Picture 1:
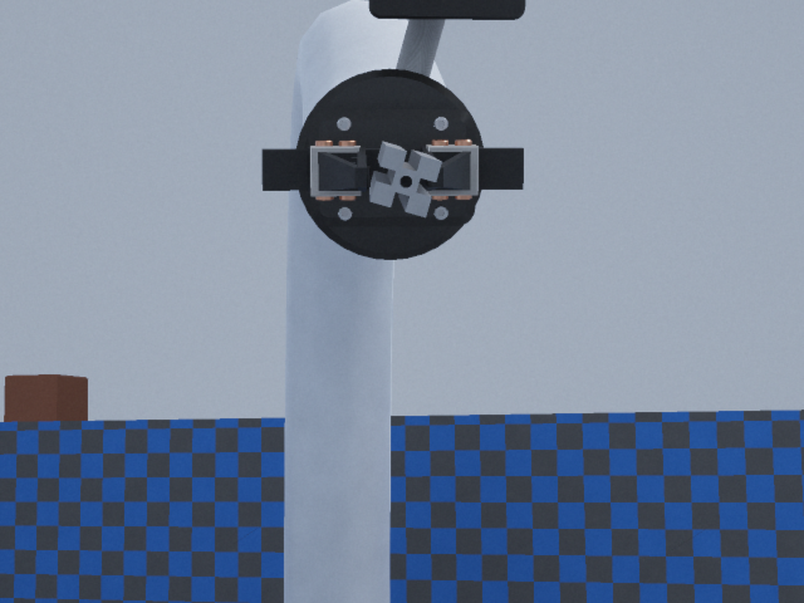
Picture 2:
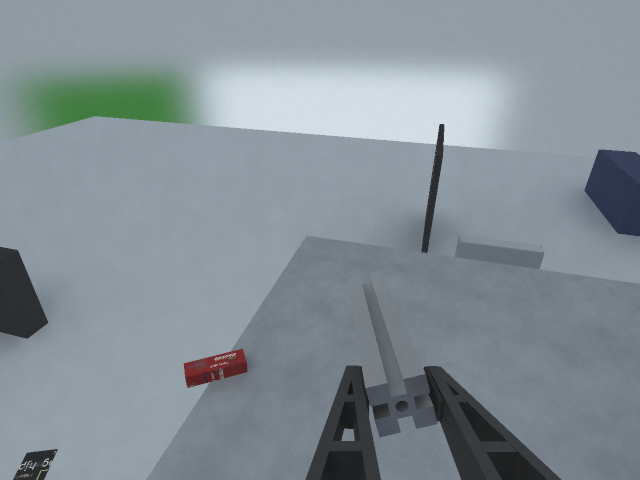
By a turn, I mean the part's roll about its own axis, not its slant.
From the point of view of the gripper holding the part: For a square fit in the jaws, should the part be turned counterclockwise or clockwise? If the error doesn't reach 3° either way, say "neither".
Clockwise
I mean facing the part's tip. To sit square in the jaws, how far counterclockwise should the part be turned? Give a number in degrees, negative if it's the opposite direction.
16.3
